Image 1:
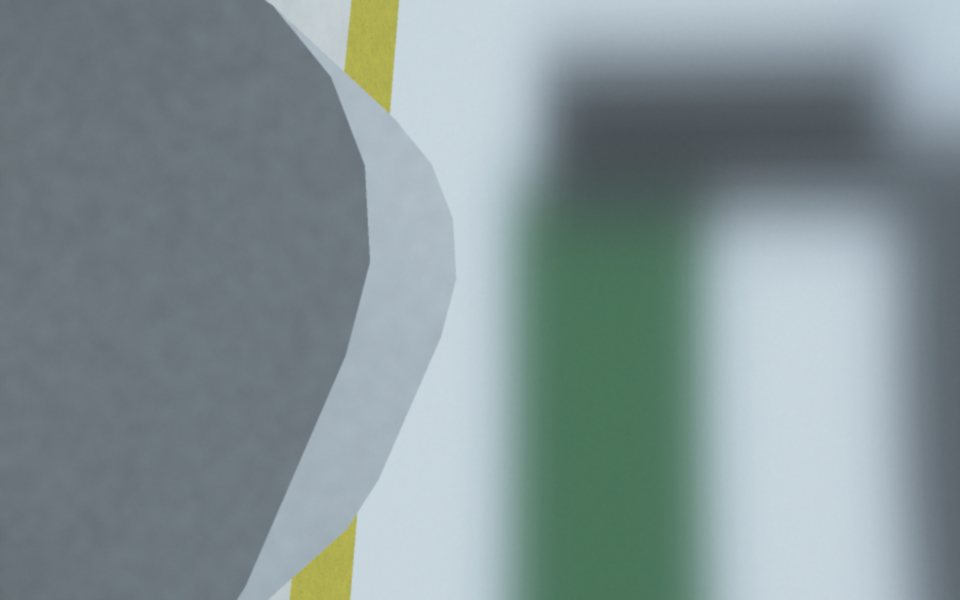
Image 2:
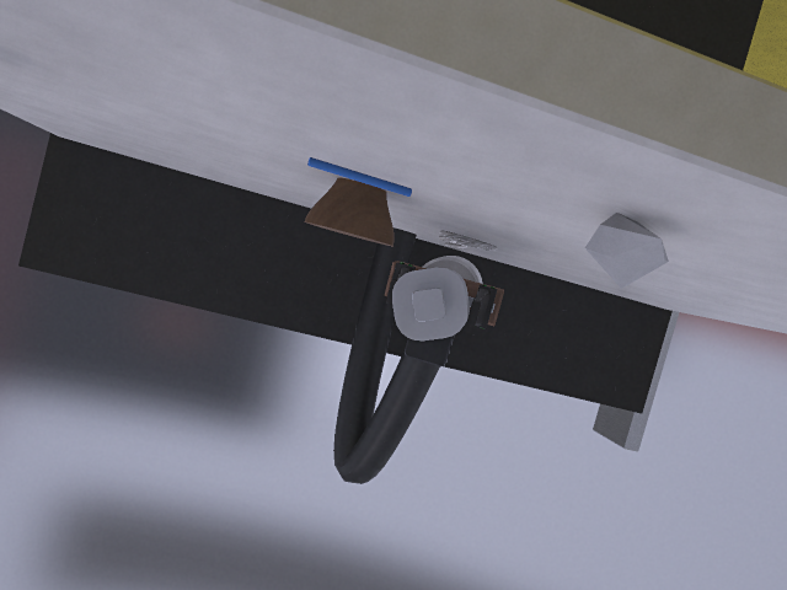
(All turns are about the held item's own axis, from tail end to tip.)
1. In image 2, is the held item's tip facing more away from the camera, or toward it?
Toward
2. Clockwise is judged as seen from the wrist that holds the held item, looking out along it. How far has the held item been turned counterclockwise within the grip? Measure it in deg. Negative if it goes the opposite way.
-24
